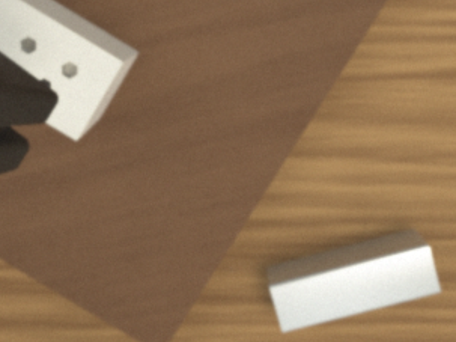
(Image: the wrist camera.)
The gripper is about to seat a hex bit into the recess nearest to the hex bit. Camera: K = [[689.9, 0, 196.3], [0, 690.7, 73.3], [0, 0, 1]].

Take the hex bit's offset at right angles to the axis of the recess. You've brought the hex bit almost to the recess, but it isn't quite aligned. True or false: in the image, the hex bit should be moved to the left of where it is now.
True
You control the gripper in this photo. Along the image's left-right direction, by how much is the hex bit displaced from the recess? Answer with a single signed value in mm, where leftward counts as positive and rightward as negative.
-0.9 mm
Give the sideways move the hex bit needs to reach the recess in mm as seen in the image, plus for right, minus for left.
-0.9 mm
